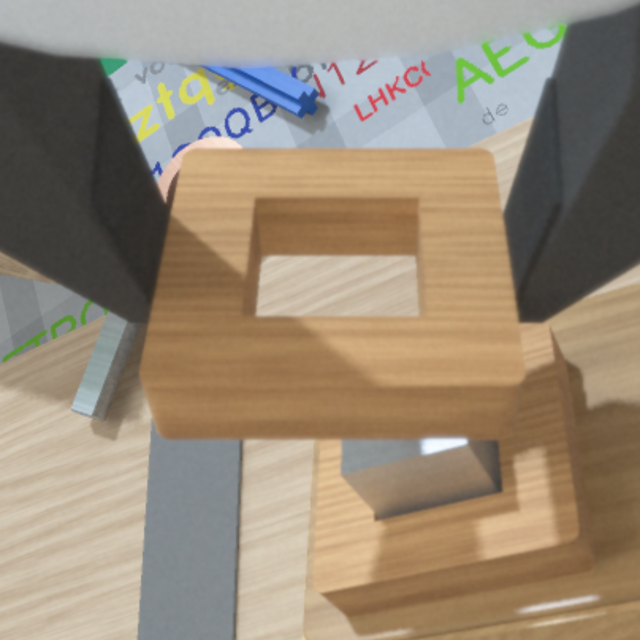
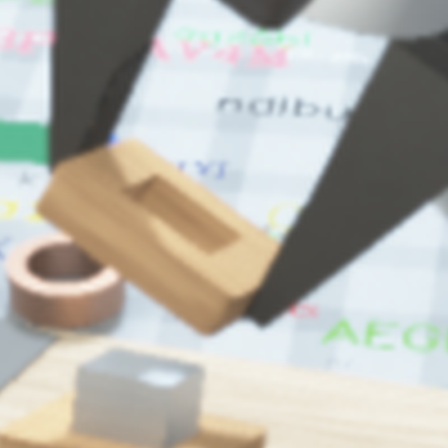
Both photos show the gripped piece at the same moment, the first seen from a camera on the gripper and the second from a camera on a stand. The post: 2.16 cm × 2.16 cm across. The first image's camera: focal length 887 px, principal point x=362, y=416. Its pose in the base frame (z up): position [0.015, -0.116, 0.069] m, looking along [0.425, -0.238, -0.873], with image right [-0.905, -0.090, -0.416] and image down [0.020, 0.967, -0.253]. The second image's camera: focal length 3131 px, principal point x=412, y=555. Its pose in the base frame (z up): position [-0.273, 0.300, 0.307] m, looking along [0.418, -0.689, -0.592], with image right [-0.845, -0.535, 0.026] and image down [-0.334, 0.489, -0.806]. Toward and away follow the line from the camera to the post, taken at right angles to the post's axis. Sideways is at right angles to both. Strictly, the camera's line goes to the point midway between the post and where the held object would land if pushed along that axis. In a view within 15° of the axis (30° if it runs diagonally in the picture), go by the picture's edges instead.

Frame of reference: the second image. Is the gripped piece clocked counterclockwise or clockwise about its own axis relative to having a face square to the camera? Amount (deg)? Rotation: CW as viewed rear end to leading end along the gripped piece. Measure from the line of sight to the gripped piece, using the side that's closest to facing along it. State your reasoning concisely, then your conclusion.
Across its leading end, its midline runs from x=70, y=192 to x=243, y=320
Square to the camera, that would run from x=63, y=197 to x=248, y=314
So it's rolled about 12° clockwise
=> Clockwise, 12°
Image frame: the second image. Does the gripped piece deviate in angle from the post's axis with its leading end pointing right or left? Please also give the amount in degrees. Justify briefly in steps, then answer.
Leading end at x=156, y=256
10 mm back along its center line: x=180, y=218
If it were straight, that would be at x=161, y=210
The difference has a component of 19.6 px right
At about 4.75 px/mm, that's 19.6 / 4.75 = 4.1 mm
Its rear end leans asin(4.1 / 10) = 24° that way, so its leading end points left
=> Left, 24°
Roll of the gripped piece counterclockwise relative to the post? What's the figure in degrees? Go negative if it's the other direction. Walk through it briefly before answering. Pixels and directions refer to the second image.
Across its leading end, its midline runs from x=70, y=192 to x=243, y=320
Matched to the post, that would run from x=71, y=192 to x=242, y=320
So it's rolled about 1° counterclockwise
=> 1
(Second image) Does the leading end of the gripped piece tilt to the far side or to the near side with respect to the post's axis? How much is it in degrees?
Far side, 9°
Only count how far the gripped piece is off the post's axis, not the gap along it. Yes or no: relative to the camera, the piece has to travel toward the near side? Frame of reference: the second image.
No
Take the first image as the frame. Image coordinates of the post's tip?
x=401, y=405
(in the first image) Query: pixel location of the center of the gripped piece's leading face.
x=337, y=311
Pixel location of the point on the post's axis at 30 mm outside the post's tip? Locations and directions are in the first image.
x=314, y=286
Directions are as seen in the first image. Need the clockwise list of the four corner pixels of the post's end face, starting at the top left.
x=344, y=371, x=459, y=337, x=466, y=443, x=340, y=475
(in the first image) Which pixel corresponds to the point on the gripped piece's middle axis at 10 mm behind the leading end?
x=335, y=258
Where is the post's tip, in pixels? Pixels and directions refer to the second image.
x=141, y=365
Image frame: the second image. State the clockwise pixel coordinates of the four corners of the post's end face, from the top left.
x=75, y=366, x=114, y=346, x=206, y=365, x=170, y=386
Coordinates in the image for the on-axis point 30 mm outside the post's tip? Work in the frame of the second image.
x=156, y=229
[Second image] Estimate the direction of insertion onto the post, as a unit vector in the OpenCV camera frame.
[-0.13, 0.94, 0.31]
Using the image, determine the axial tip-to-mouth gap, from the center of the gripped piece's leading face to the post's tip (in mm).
24.5 mm
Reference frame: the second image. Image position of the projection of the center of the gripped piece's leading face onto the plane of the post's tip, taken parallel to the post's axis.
x=144, y=366
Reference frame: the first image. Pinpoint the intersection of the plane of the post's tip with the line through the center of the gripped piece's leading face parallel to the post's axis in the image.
x=405, y=405
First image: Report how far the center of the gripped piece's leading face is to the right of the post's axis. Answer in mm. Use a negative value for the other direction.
0.5
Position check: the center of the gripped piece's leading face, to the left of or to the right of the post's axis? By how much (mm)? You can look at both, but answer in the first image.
Right, 0.5 mm
